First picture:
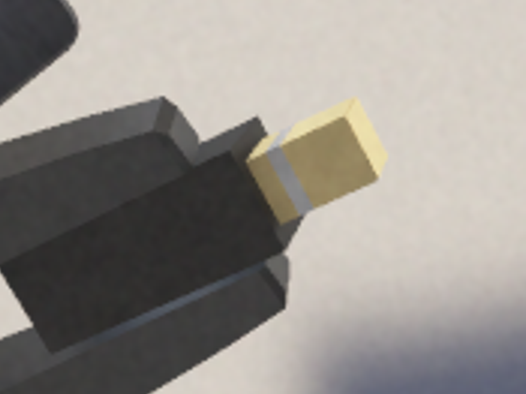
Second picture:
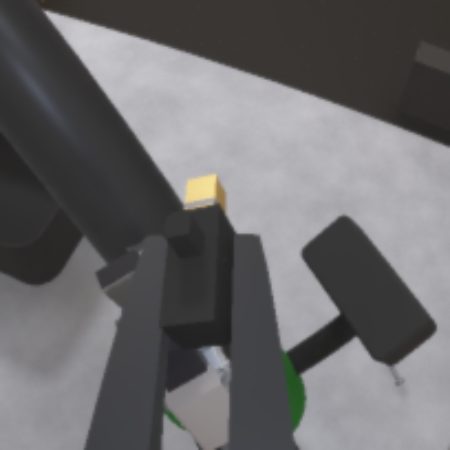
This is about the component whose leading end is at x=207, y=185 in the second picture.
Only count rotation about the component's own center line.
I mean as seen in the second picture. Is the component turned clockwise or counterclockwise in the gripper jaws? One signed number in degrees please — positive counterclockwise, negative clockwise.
16.5
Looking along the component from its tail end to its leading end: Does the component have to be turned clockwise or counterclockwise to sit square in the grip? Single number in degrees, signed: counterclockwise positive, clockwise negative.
-16.5
